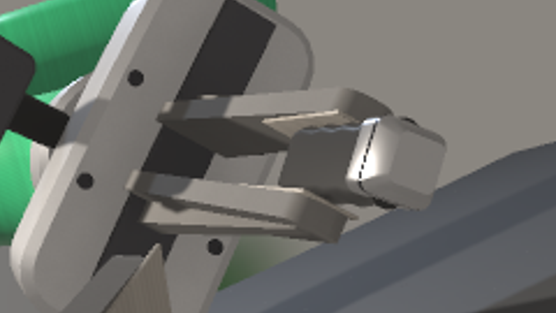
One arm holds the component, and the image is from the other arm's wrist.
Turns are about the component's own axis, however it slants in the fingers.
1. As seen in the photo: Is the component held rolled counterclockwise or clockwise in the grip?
counterclockwise
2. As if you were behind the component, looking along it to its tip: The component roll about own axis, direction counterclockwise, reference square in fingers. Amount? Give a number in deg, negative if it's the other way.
-7
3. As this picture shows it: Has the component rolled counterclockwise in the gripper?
yes
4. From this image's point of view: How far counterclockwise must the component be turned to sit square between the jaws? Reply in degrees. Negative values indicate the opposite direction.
-7
